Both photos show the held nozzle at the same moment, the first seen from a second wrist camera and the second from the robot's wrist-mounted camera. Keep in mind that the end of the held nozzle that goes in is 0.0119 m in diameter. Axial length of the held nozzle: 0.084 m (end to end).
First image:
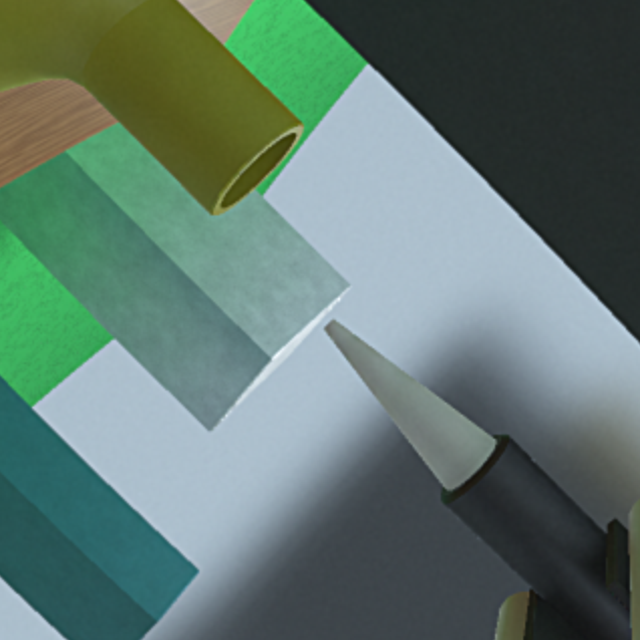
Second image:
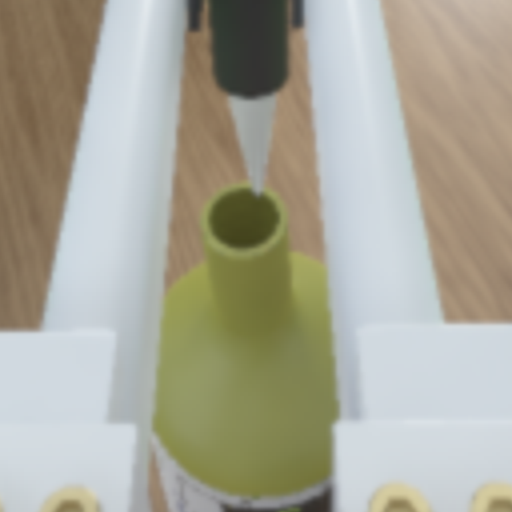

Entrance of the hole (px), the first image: [258, 170]
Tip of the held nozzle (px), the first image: [328, 323]
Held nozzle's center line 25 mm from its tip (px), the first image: [434, 428]
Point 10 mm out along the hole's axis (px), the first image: [297, 209]
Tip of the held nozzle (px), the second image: [257, 189]
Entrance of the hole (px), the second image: [243, 218]
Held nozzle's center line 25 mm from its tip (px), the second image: [253, 107]
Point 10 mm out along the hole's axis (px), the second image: [240, 192]
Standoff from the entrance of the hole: 28.4 mm
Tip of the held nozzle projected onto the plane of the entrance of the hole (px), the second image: [265, 265]
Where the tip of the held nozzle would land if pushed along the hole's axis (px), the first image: [208, 204]

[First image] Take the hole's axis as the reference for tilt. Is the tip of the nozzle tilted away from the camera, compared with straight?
No

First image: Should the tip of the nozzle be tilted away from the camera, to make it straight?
Yes

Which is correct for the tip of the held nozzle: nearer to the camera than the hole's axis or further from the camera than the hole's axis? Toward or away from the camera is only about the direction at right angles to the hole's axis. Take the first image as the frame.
Nearer

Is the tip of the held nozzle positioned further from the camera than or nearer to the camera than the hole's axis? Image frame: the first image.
Nearer

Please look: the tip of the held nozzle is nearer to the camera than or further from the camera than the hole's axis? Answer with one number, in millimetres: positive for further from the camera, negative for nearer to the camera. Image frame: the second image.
-14.0
